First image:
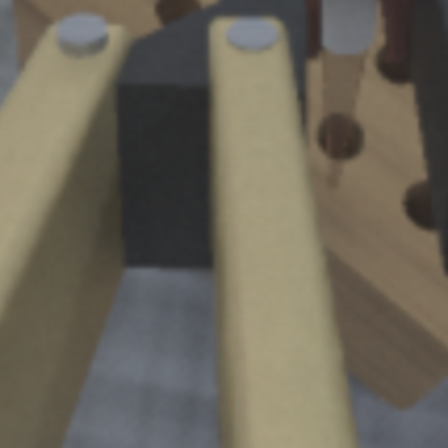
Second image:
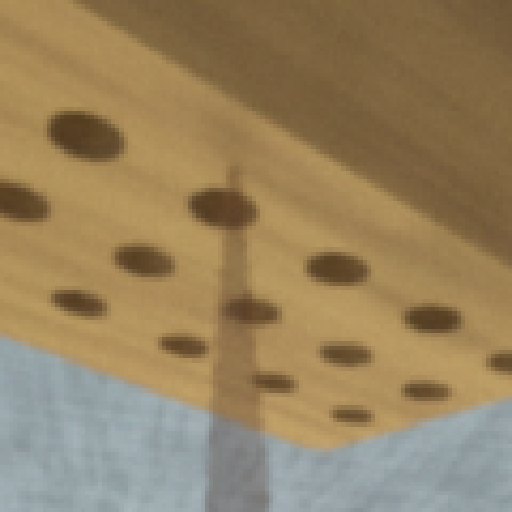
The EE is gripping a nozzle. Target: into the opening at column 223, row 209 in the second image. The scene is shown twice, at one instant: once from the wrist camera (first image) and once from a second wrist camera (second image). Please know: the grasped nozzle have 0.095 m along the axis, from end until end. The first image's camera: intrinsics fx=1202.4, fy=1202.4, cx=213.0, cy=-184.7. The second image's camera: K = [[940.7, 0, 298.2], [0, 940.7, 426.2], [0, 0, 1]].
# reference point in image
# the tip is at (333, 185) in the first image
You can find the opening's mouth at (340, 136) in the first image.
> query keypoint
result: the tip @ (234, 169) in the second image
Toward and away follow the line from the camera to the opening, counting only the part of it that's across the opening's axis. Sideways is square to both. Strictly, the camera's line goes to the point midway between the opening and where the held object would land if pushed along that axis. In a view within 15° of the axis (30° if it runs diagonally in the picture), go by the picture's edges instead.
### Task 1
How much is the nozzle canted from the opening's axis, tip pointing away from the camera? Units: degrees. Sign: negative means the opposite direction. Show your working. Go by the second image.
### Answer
If it were straight, the nozzle would be seen about 55° from end-on
It's seen about 67° from end-on
Its tail end leans 67 - 55 = 12° away from the camera, so its tip points toward the camera
Answer: -12

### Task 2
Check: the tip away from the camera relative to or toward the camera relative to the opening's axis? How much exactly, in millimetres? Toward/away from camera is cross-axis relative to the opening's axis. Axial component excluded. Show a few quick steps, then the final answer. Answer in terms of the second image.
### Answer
The second image: tip at (234, 169), opening at (223, 209)
The first image: tip at (333, 185), opening at (340, 136)
Let g be the gap along the axis, d the offset away from the second image's camera, and s the offset to the right in the second image
s ≈ 0.5 mm
In the second image it looks -4.1 mm out along the axis: 0.84 g + 0.54 d = -4.1
In the first image it looks -7.0 mm out along the axis: 0.41 g + 0.86 d - 0.31 s = -7.0
Solving: g = 0.3 mm, d = -8.1 mm
Answer: 8.1 mm toward

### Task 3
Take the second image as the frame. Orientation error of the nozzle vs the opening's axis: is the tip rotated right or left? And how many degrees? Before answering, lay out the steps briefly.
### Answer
Tip at (234, 169)
30 mm back along its center line: (236, 463)
If it were straight, that would be at (193, 446)
The difference has a component of 46.4 px right
At about 10.7 px/mm, that's 46.4 / 10.7 = 4.3 mm
Its tail end leans asin(4.3 / 30) = 8° that way, so its tip points left
Answer: 8° left
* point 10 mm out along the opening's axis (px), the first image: (352, 112)
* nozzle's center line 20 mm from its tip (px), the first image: (339, 109)
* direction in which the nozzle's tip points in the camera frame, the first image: [0.02, 0.75, 0.66]
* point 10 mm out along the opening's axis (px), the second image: (211, 290)
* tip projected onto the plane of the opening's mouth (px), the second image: (234, 166)
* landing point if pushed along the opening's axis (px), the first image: (333, 186)
